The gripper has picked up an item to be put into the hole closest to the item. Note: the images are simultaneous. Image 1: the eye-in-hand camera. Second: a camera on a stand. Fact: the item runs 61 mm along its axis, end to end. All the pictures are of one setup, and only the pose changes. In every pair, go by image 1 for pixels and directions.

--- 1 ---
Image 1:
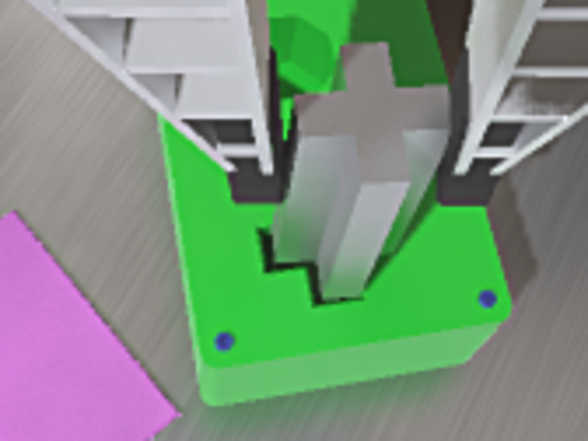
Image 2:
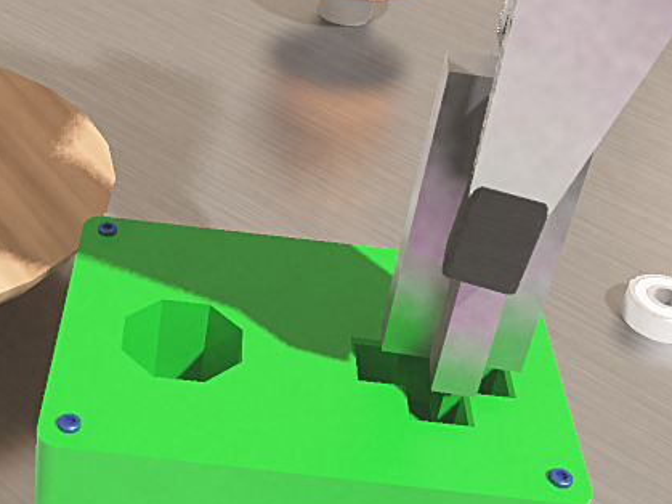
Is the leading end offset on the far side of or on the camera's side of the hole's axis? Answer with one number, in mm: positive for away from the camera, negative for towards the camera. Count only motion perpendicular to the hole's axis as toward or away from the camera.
-2.1

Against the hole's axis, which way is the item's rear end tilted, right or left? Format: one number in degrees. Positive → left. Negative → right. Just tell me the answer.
0.0

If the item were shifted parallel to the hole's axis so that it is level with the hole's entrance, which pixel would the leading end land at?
(330, 249)

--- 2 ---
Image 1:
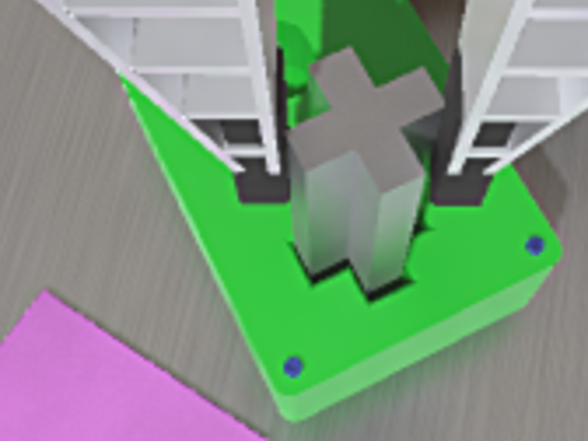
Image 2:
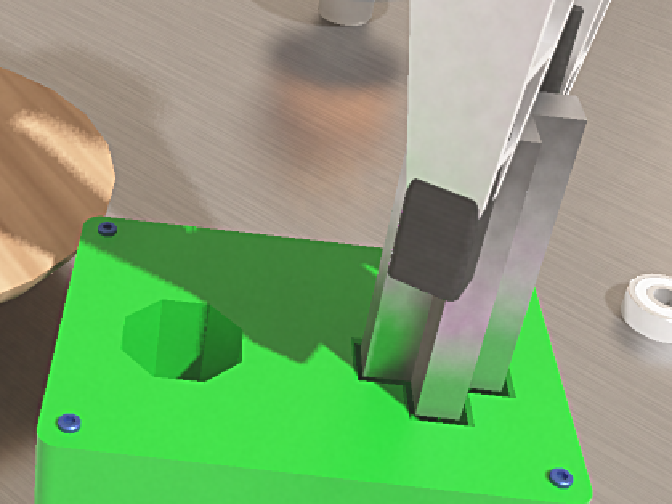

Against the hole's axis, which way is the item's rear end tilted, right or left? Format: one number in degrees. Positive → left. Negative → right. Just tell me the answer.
0.1

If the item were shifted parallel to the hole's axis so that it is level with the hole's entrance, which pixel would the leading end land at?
(355, 233)
